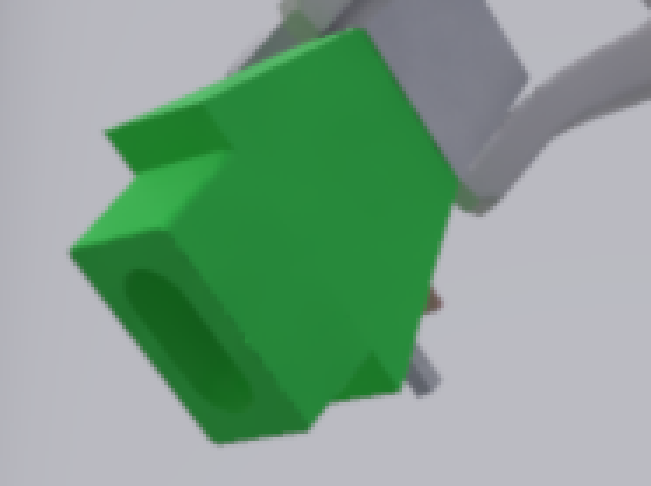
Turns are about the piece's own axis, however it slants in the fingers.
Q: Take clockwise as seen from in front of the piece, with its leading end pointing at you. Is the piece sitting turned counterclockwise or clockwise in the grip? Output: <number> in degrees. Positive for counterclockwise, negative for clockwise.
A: -18
